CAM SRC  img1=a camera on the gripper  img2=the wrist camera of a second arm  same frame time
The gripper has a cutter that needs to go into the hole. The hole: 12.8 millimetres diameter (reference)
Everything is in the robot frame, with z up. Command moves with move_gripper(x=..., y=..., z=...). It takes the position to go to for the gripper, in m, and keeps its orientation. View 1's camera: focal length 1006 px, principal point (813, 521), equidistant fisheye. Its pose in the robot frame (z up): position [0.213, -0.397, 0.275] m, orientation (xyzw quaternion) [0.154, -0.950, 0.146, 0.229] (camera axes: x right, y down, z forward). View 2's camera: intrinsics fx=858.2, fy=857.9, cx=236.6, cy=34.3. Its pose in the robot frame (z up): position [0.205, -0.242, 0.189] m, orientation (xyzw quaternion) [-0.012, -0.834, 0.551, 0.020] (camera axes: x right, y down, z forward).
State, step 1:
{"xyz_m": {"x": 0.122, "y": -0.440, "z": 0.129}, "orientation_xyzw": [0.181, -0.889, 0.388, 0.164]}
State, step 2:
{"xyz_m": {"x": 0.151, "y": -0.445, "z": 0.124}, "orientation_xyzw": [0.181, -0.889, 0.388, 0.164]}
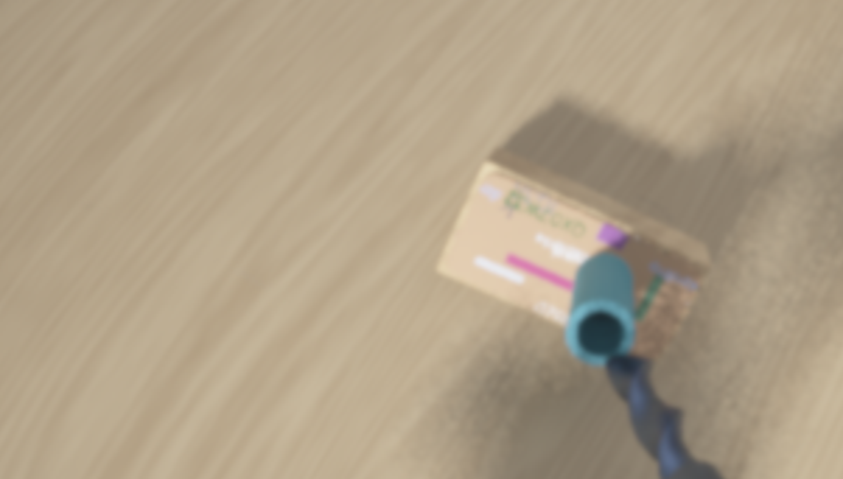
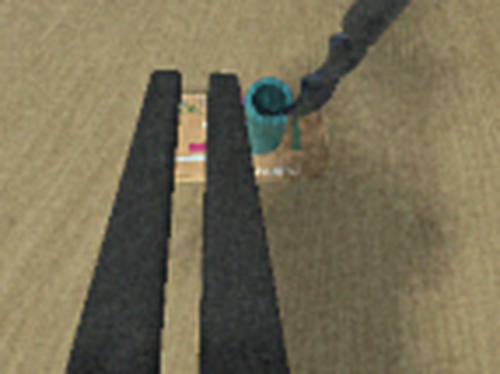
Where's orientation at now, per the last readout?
[0.181, -0.889, 0.388, 0.164]
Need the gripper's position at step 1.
{"x": 0.122, "y": -0.440, "z": 0.129}
